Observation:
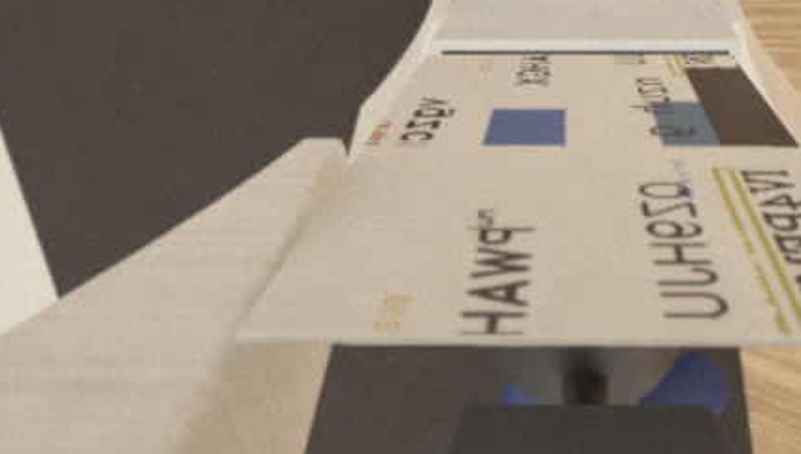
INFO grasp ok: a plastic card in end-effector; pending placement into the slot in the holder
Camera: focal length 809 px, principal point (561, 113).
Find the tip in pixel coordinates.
(579, 57)

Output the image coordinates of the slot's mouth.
(584, 53)

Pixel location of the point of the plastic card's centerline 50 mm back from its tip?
(582, 163)

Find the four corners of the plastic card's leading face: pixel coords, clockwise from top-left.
(434, 54), (724, 55), (724, 60), (434, 59)

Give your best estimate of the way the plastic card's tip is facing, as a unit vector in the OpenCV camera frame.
[0.01, -0.32, 0.95]

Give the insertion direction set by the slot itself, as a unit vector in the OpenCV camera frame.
[0.03, -0.37, 0.93]

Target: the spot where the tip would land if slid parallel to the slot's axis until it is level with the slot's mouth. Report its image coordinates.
(579, 41)

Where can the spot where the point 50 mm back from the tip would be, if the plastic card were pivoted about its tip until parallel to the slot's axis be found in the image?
(576, 183)

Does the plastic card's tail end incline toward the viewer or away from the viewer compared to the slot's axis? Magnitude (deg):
toward, 3 deg

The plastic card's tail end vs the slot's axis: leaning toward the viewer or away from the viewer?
toward

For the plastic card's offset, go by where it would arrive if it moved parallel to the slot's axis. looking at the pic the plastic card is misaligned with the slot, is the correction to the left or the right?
to the right

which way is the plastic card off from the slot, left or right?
left

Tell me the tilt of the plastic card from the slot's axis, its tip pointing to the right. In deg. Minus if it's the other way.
-1

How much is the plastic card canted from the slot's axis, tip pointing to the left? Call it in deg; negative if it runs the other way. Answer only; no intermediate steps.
1

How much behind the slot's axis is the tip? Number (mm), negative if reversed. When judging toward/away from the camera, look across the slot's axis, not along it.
-2

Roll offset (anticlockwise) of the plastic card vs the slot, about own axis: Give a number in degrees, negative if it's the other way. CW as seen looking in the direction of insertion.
-1
